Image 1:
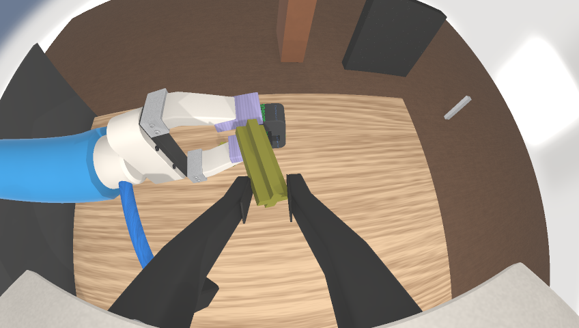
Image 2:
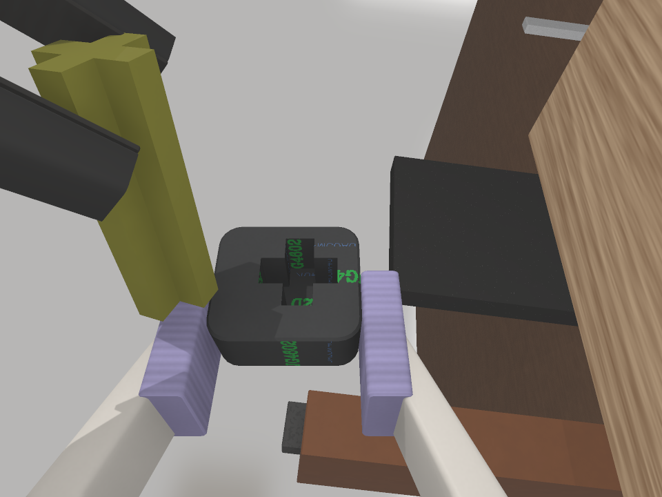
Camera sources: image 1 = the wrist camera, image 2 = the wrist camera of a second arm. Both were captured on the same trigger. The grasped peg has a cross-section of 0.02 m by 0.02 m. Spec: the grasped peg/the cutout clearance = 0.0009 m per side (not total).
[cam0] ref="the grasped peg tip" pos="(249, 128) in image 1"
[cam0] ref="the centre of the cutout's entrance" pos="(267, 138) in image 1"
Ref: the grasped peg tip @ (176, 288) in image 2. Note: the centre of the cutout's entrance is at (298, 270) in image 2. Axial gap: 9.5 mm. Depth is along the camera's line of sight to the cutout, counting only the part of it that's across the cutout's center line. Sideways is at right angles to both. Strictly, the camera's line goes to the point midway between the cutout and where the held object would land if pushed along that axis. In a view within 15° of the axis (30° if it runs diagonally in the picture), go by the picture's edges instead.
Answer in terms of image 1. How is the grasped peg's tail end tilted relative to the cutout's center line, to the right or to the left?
right

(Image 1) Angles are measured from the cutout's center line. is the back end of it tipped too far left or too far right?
right

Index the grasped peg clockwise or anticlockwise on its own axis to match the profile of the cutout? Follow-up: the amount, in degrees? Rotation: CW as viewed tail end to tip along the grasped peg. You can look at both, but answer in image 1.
20 degrees anticlockwise

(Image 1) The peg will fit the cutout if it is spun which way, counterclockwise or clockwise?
counterclockwise

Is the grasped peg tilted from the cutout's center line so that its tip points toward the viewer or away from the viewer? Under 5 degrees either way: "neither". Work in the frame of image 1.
neither

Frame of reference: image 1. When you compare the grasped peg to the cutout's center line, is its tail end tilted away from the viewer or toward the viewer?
toward

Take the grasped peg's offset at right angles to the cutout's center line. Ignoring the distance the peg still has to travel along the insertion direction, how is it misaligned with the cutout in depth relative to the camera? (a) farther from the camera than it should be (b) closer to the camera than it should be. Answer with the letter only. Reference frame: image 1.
b

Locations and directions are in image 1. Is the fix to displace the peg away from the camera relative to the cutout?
Yes

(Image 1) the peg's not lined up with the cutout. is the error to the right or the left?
to the left

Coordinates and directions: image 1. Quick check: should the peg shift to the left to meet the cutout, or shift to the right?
It should shift to the right.

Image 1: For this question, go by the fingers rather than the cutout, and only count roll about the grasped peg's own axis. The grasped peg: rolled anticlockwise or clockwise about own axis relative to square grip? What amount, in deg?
20 degrees clockwise
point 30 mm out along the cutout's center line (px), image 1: (268, 170)
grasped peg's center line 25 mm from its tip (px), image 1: (258, 157)
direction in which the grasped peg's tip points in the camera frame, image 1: [-0.35, -0.83, 0.44]
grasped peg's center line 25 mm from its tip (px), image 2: (147, 206)
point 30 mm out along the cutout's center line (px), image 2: (290, 200)
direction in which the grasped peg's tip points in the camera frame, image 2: [0.02, 0.76, 0.65]
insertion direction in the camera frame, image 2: [0.00, 0.56, 0.83]
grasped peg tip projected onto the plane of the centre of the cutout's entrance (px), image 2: (186, 306)
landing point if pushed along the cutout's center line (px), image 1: (249, 118)

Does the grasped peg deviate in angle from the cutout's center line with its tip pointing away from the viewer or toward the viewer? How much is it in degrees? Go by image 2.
15 degrees toward
